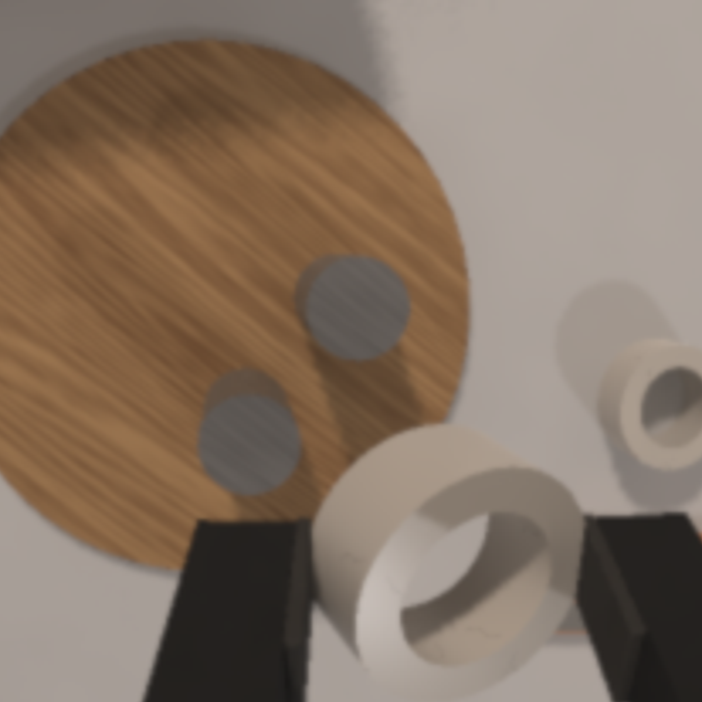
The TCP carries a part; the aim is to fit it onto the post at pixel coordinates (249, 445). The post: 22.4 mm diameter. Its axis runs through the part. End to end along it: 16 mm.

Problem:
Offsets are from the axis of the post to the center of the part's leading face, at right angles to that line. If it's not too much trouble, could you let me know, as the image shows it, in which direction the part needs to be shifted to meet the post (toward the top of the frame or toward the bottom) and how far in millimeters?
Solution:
Toward the bottom of the frame, 2 mm
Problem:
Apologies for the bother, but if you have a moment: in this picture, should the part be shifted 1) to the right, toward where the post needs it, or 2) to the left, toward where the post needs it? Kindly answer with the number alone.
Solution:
2
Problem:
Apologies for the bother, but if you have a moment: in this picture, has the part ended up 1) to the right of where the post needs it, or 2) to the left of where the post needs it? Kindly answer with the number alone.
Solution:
1
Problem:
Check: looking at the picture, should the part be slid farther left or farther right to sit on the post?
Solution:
Farther left
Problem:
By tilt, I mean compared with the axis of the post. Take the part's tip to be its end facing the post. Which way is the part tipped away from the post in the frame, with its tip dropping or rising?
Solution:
rising
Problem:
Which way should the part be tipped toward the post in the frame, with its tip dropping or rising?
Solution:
dropping
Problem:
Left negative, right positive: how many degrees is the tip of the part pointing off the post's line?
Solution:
-17.1°
